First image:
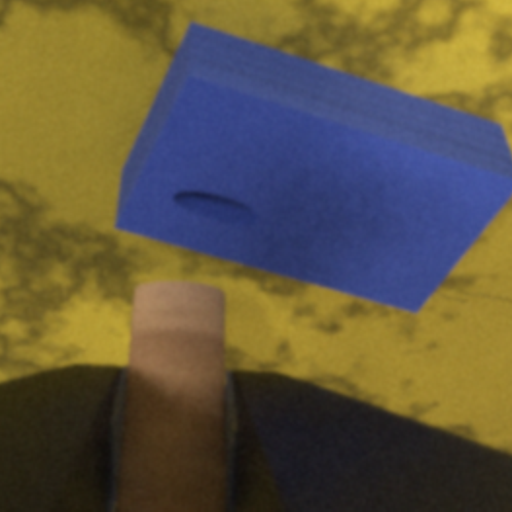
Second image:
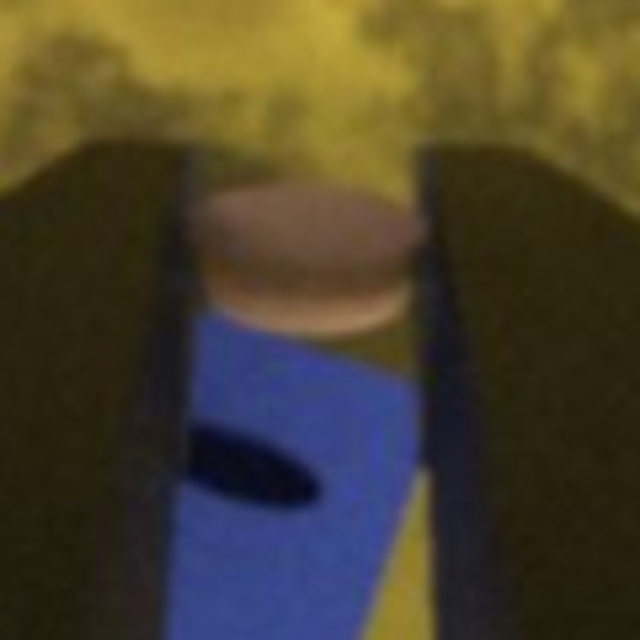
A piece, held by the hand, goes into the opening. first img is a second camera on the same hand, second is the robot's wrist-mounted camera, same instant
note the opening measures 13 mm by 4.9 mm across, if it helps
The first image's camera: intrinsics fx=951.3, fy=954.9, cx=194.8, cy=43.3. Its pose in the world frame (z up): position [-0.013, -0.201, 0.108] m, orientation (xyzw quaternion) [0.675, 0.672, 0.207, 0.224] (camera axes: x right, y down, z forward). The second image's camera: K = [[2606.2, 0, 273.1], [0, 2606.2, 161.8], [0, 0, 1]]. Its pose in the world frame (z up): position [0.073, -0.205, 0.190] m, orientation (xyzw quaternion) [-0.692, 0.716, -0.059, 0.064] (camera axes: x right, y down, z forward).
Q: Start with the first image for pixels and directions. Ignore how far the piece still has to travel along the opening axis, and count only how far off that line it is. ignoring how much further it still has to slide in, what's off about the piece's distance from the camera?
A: it's too far
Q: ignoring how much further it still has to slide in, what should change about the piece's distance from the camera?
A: make it closer
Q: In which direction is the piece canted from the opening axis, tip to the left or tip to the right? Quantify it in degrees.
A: 0°
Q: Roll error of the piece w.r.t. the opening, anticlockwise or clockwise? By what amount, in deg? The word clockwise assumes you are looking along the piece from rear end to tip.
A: 19° anticlockwise
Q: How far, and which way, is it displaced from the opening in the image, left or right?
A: 5 mm left
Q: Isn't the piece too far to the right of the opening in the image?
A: No
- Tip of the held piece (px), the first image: (179, 292)
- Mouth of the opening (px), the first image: (217, 208)
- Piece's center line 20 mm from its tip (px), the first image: (174, 419)
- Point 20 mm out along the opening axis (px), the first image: (217, 325)
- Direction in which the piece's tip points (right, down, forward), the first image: [0.02, -0.57, 0.82]
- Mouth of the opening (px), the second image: (231, 463)
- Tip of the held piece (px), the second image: (305, 299)
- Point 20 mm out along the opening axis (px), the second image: (223, 443)
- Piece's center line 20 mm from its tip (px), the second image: (305, 260)
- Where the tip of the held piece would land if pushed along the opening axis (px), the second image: (305, 310)
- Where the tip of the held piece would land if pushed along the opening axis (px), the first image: (180, 258)
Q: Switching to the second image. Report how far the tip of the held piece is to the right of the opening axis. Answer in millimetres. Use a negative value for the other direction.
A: 5
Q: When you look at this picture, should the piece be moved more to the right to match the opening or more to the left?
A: left
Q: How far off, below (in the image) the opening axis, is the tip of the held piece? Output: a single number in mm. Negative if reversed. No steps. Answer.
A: -10
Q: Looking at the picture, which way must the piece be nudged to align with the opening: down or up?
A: Down
